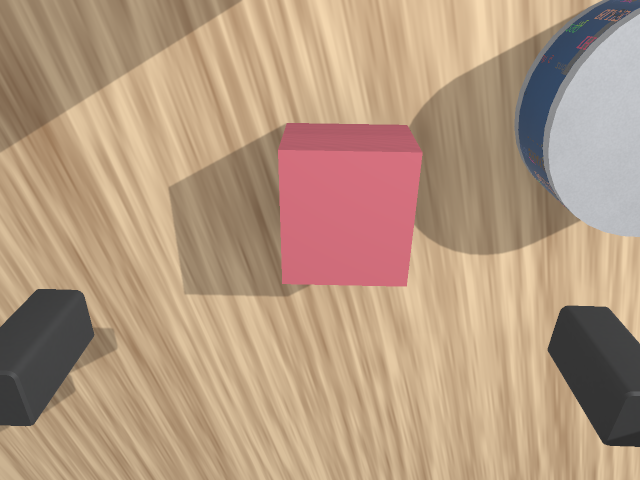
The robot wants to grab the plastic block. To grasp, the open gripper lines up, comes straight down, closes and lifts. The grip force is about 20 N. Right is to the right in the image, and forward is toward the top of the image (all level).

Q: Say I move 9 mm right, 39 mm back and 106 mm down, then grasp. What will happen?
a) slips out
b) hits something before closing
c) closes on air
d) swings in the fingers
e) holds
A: e

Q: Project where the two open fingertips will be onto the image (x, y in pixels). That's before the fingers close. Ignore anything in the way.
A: (234, 241) and (456, 248)

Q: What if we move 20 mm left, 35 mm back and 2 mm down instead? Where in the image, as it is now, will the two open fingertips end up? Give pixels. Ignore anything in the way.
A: (47, 417) and (438, 431)

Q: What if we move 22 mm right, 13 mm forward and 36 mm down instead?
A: (218, 194) and (589, 205)

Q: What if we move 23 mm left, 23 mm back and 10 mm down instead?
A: (39, 360) and (425, 373)
